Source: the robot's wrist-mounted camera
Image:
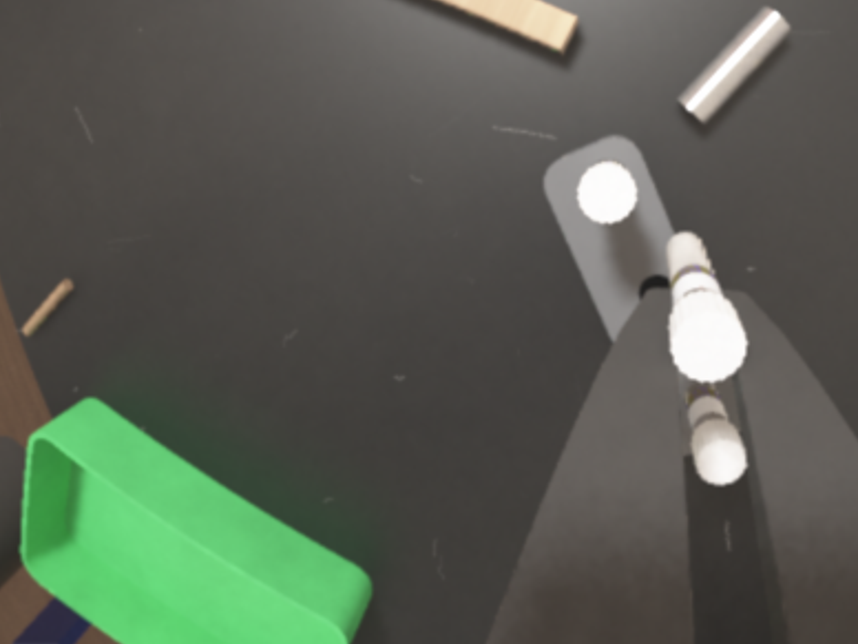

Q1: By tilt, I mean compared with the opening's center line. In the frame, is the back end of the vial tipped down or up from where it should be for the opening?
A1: down
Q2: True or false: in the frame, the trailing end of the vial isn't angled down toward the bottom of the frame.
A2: False
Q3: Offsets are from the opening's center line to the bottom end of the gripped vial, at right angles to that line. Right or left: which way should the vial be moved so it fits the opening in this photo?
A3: left
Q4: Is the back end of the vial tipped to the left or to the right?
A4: left
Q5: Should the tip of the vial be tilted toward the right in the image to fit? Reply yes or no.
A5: no
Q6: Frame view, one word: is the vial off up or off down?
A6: up
